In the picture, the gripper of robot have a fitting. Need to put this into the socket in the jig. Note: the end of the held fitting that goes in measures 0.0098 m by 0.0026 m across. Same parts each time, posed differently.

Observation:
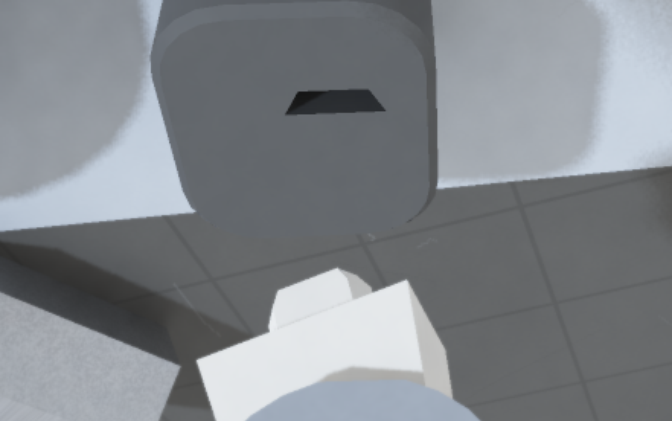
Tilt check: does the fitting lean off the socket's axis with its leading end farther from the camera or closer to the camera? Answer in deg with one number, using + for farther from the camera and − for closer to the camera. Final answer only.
-3
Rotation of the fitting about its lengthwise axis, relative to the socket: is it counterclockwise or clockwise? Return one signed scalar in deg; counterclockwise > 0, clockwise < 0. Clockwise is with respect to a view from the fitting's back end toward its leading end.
15
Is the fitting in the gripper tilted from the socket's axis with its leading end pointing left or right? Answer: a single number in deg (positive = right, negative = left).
-13
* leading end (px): [311, 285]

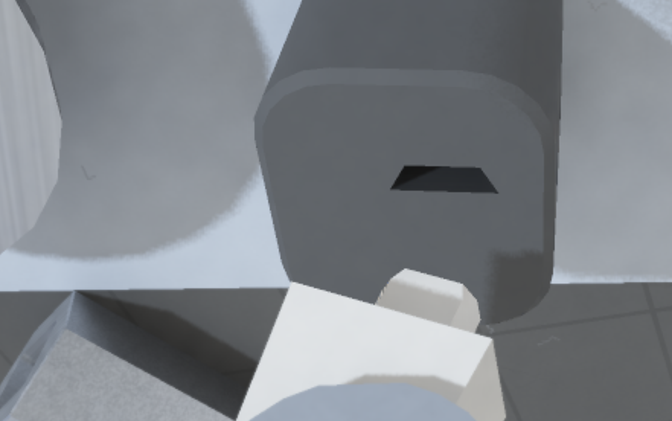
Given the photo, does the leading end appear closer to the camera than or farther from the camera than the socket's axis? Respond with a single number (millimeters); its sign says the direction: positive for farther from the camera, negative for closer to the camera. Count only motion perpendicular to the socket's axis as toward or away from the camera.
2
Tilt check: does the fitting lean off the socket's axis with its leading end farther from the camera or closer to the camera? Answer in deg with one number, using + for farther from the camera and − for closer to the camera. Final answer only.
-13
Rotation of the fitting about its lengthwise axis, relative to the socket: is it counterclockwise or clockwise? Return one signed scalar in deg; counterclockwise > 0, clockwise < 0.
2
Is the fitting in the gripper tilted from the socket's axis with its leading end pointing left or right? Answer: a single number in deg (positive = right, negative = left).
15
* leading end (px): [435, 282]
